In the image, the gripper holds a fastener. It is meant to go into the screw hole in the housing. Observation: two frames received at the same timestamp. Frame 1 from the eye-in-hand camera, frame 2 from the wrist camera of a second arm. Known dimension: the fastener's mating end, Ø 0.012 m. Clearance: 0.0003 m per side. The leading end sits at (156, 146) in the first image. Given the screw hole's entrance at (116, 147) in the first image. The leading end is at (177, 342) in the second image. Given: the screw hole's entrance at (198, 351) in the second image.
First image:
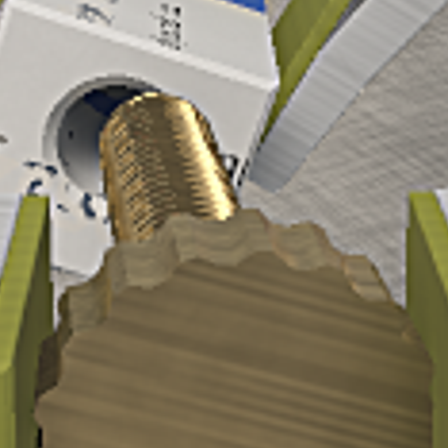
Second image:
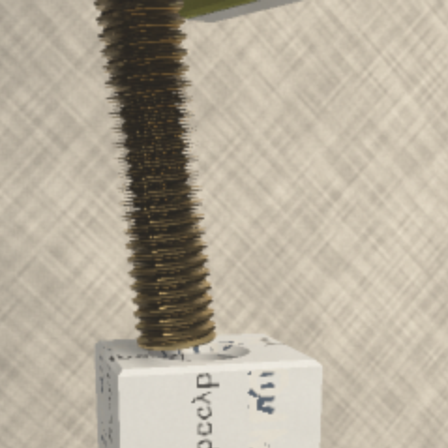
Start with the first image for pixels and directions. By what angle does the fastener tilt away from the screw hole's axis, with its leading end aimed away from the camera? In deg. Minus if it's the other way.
-1
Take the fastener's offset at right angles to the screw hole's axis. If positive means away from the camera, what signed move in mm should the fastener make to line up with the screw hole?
+1.0 mm
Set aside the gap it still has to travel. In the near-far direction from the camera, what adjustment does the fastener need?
Move it farther from the camera.
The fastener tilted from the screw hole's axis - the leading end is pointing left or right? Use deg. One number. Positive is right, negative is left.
-6
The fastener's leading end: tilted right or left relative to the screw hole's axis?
Left
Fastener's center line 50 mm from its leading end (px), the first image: (215, 360)
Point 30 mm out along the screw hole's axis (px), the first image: (104, 253)
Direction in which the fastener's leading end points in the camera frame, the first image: [-0.11, -0.30, 0.95]
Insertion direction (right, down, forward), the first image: [-0.01, -0.28, 0.96]
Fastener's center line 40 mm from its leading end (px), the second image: (143, 43)
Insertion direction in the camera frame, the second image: [0.01, 0.96, 0.27]
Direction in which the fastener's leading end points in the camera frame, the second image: [0.11, 0.94, 0.31]
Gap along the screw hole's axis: 1.9 mm
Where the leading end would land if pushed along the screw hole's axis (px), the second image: (177, 354)
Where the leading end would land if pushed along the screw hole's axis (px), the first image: (156, 141)
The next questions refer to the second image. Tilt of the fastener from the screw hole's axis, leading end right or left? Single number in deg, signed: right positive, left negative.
+6
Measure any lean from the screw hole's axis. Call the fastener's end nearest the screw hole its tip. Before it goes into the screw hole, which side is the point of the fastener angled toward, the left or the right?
It's angled toward the right.
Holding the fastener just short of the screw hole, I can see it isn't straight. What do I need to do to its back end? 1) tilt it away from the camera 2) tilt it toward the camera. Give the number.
1
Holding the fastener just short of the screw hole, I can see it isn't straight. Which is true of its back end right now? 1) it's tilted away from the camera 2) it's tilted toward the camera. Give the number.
2
